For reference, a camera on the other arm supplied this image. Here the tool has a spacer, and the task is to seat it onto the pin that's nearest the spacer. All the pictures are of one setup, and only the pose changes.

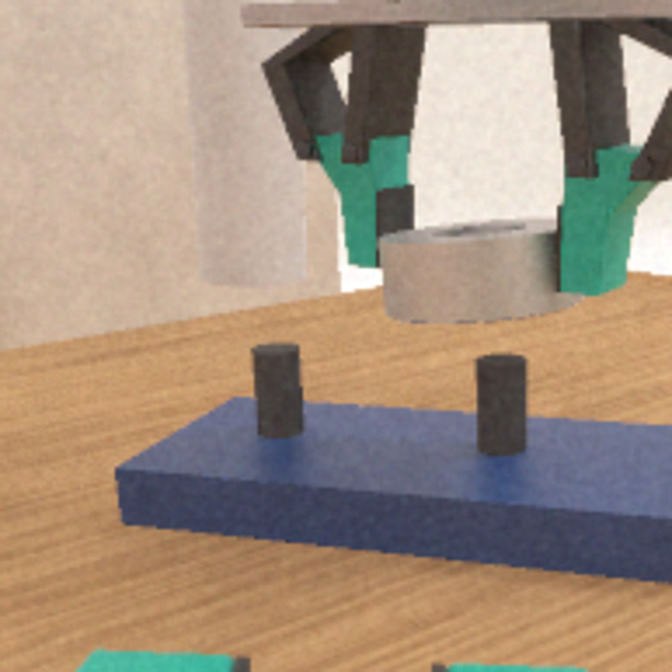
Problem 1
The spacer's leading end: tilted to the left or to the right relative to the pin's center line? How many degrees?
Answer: 4 degrees right

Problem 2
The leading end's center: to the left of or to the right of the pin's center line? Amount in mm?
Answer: 4.2 mm left

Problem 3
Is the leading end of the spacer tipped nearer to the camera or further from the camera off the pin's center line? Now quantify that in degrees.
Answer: 2 degrees nearer

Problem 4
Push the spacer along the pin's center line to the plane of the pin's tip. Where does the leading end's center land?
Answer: (485, 366)

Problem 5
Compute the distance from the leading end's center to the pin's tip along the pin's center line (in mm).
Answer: 15.9

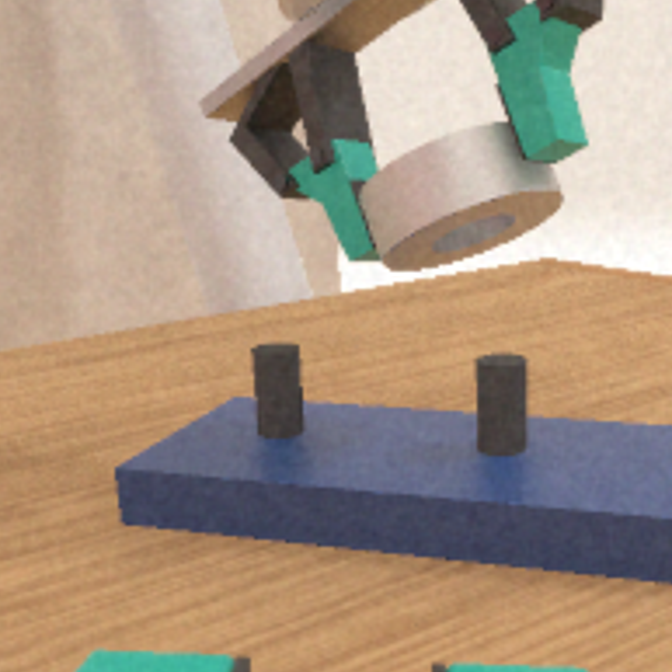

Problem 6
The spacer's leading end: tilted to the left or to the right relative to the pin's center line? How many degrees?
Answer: 19 degrees right

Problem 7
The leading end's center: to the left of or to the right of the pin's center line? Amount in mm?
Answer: 6.9 mm left

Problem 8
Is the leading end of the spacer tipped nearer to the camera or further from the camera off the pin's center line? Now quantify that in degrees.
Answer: 23 degrees nearer

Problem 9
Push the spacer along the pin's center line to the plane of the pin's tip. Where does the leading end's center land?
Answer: (475, 351)

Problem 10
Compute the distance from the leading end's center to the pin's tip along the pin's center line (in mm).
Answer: 31.4

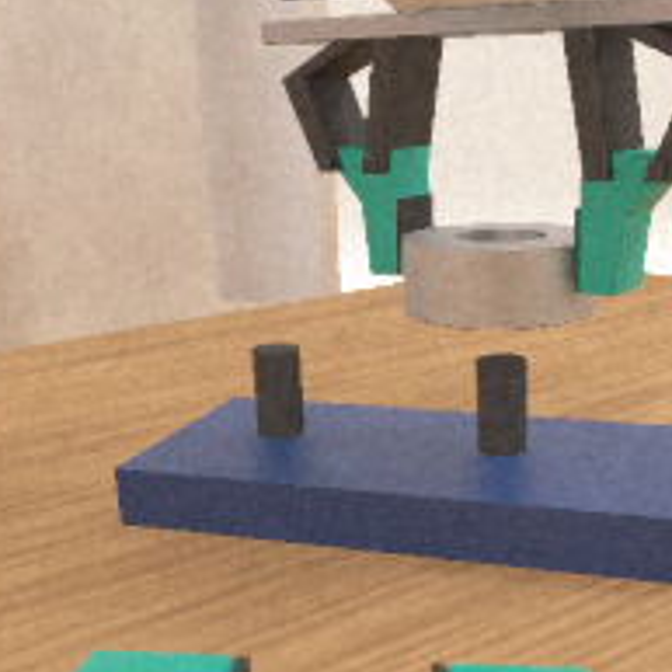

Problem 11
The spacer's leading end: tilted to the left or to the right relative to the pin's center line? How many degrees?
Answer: 0 degrees

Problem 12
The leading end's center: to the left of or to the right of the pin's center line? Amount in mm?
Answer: 0.0 mm

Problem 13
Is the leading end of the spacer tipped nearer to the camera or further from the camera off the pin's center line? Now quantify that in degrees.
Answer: 0 degrees

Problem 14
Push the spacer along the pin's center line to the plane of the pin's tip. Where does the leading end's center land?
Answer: (501, 359)

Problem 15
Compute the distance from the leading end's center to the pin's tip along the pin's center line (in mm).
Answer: 13.6
